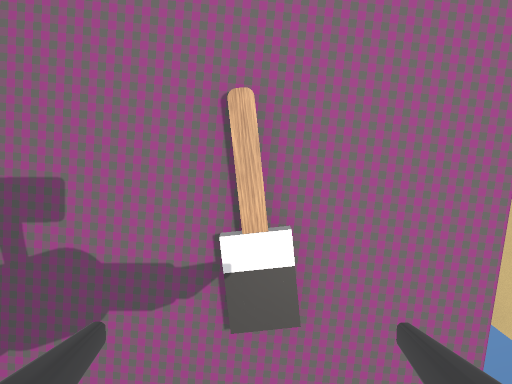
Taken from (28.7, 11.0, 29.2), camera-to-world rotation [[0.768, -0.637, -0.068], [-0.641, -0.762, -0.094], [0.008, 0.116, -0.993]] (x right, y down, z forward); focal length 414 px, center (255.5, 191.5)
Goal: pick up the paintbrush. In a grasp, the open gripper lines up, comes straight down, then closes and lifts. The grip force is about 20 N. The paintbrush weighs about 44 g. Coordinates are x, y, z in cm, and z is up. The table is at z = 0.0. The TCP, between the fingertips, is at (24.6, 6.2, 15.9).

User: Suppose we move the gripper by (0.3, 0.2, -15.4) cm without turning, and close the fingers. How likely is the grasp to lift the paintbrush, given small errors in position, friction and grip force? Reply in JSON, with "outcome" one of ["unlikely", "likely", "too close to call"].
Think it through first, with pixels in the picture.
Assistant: Open fingertips: (184, 228) and (323, 229)
Their height above the table: 0.5 cm
Way in: clear.
The fingers overlap it by 0.8 cm from their tips.
Width at the pads: 4.9 cm
Once gripped, the pads press on it about 15° from head-on.
Weight: about 44 g
Center of mass: (255, 236), 0.4 cm horizontally from the middle of where it's gripped
The pads can hold that.
Answer: {"outcome": "likely"}
